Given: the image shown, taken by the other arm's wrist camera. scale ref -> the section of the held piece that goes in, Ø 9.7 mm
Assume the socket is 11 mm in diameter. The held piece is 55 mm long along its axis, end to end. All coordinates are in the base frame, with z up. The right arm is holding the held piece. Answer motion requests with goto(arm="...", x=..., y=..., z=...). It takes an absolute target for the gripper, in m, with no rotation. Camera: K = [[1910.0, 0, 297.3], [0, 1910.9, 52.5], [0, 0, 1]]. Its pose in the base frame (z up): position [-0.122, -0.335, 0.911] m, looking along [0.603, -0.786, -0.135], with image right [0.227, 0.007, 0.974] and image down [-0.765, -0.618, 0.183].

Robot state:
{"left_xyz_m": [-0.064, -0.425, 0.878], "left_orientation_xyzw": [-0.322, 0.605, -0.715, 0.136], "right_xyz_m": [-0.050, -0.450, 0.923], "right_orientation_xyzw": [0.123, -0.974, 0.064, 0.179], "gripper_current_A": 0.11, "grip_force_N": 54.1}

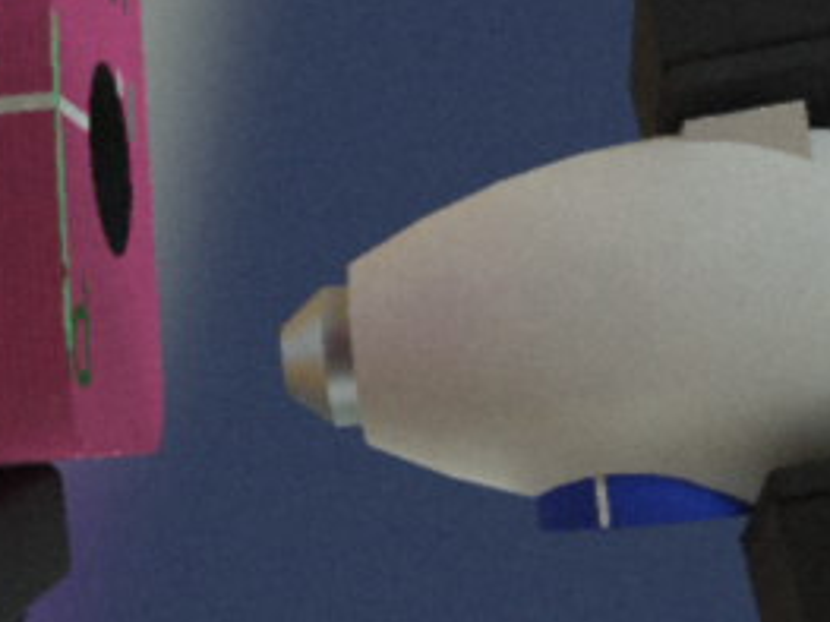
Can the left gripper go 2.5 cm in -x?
goto(arm="left", x=-0.089, y=-0.425, z=0.878)
